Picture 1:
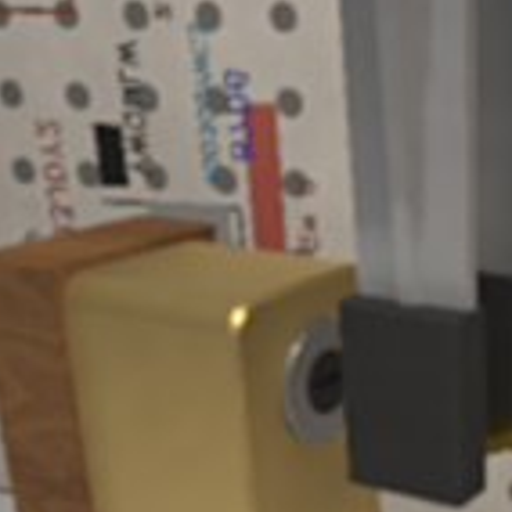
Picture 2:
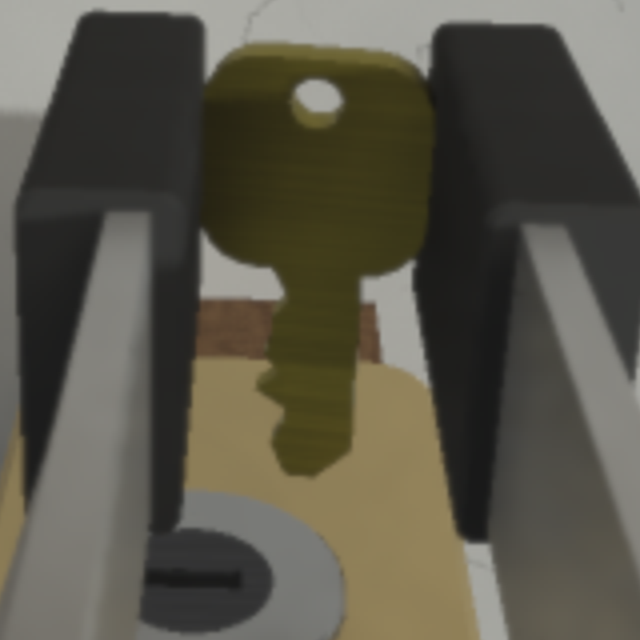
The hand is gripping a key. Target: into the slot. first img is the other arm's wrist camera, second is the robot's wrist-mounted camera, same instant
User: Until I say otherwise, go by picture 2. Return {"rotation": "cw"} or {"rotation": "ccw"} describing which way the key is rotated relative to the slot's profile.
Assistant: {"rotation": "cw"}
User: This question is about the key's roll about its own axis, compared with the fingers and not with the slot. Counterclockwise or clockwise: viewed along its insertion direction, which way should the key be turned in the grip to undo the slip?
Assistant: It should be turned counterclockwise in the grip.
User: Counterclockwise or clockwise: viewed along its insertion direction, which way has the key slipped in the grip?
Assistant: It has slipped clockwise in the grip.
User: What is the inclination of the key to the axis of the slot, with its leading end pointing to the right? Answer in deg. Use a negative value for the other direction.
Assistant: 0
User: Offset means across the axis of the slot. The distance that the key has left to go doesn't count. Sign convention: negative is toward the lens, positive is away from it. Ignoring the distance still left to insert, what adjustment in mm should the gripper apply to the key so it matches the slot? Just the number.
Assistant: -1
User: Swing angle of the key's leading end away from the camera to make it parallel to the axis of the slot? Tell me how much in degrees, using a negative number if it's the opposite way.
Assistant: 0
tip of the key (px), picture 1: (346,407)
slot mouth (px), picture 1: (328,381)
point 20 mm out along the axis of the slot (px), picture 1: (406,396)
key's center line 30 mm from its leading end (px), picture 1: (472,433)
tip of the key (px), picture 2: (300,468)
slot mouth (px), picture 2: (192,578)
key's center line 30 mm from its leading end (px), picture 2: (316,151)
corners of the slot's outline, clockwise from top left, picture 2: (143,568), (242,571), (242,589), (141,586)
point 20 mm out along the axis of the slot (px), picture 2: (195,386)
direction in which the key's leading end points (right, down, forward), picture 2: [-0.03, 0.91, 0.40]
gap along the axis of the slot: 11 mm
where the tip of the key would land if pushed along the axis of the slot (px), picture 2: (295,576)
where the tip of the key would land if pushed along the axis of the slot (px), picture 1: (301,398)
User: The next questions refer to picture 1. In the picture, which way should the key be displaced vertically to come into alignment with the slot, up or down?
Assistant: Up
